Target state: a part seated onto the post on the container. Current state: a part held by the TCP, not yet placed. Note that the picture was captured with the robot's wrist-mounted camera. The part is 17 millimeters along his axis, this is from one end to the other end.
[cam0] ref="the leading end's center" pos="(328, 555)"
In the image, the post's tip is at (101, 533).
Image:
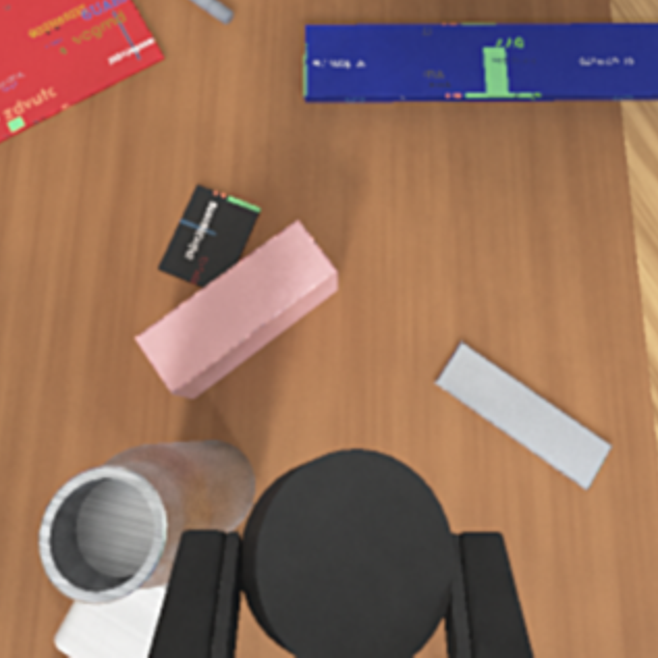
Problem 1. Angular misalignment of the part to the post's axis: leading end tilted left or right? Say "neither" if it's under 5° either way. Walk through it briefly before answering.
Leading end at (328, 555)
10 mm back along its center line: (345, 556)
If it were straight, that would be at (327, 566)
The difference has a component of 18.0 px right
At about 7.42 px/mm, that's 18.0 / 7.42 = 2.4 mm
Its tail end leans asin(2.4 / 10) = 14° that way, so its leading end points left
=> Left
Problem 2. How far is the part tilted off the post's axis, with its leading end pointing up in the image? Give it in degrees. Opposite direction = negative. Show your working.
Leading end at (328, 555)
10 mm back along its center line: (345, 556)
If it were straight, that would be at (327, 566)
The difference has a component of 9.4 px up in the image
At about 8.21 px/mm, that's 9.4 / 8.21 = 1.1 mm
Its tail end leans asin(1.1 / 10) = 6° that way, so its leading end points down in the image
=> -6
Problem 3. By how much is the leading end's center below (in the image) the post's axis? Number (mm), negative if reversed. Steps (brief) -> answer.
Leading end at (328, 555), post at (101, 533)
Gap along the axis ≈ 21.0 mm
Pushed straight on, it lands at (331, 537)
Its miss has a component of 4.2 px down in the image
Scale that way ≈ 6.43 px/mm
Offset = 4.2 / 6.43 = 0.7 mm
=> 0.7
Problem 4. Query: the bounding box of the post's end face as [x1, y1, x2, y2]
[40, 468, 163, 602]
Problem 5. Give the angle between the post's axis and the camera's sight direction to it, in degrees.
16°
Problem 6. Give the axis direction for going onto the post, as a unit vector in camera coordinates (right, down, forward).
[-0.01, 0.32, 0.95]
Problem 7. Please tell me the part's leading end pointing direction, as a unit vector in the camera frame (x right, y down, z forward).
[-0.26, 0.42, 0.87]
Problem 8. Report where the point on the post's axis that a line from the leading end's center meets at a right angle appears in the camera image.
(61, 551)
